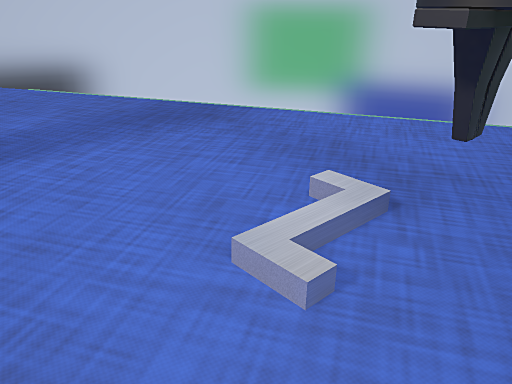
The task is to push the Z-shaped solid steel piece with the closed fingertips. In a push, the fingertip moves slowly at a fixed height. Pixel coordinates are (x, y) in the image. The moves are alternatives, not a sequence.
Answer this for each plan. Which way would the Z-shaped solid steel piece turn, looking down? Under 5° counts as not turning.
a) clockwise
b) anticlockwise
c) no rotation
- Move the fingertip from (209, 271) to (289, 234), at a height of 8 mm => c
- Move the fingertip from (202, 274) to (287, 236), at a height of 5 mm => c
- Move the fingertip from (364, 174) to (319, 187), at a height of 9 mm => b
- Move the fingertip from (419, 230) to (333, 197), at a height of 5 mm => b
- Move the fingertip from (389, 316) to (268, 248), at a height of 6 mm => a
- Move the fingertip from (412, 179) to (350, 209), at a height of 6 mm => c
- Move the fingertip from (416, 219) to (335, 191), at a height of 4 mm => b
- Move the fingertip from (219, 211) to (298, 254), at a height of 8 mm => b
